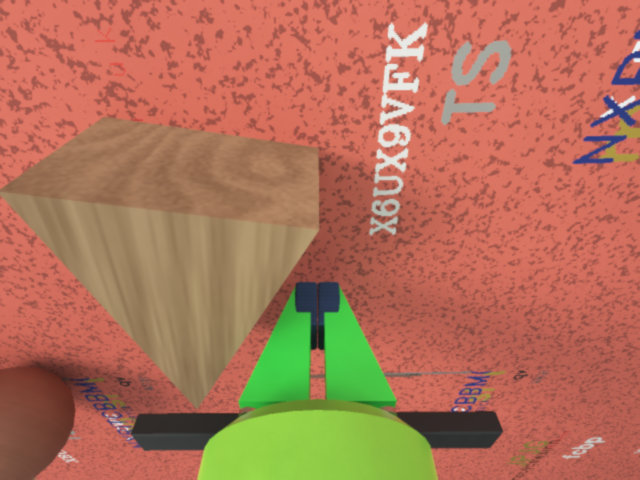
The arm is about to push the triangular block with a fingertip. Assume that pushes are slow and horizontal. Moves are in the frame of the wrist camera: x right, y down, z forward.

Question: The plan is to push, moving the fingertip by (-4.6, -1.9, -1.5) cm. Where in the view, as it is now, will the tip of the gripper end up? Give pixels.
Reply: (186, 250)

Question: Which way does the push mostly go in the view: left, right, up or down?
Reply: left

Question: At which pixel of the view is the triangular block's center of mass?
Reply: (202, 251)

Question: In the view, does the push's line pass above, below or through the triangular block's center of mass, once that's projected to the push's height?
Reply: Below it

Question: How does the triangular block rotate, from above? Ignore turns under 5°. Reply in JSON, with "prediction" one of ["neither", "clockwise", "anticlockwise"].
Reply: {"prediction": "clockwise"}

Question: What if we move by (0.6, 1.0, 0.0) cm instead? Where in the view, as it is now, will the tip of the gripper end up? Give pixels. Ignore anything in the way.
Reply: (332, 320)
